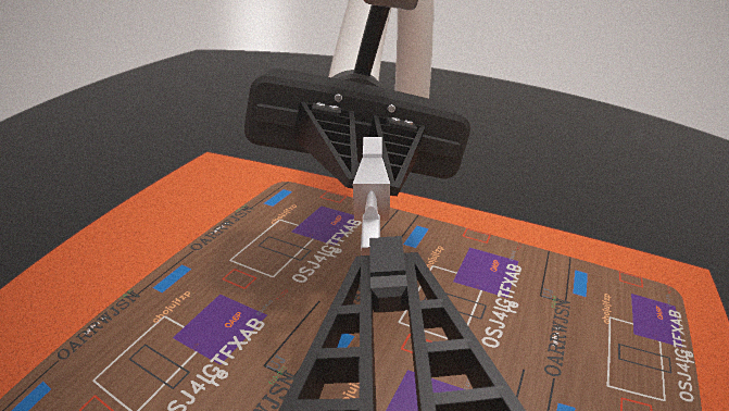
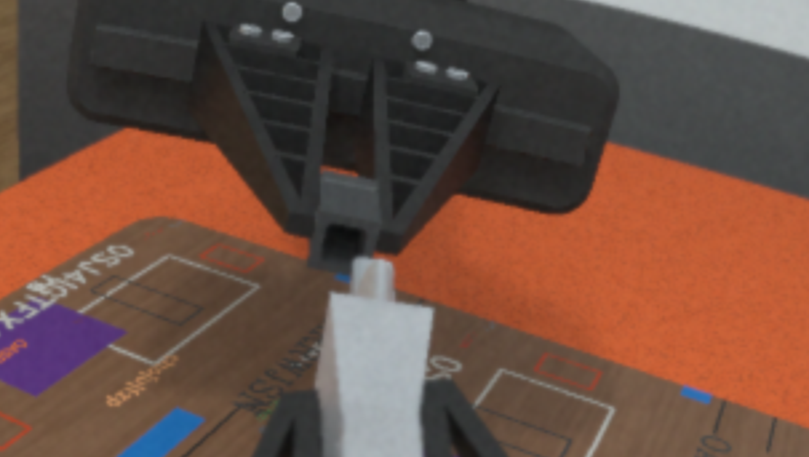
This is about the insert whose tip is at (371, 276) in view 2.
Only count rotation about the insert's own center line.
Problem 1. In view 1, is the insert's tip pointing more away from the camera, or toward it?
Toward
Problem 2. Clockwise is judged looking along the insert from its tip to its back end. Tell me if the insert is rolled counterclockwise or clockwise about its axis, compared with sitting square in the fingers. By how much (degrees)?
Counterclockwise, 14 degrees
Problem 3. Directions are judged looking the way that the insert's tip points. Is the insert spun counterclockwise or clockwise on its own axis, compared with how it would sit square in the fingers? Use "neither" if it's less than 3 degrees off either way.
Clockwise
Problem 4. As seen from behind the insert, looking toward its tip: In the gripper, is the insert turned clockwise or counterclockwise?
Clockwise
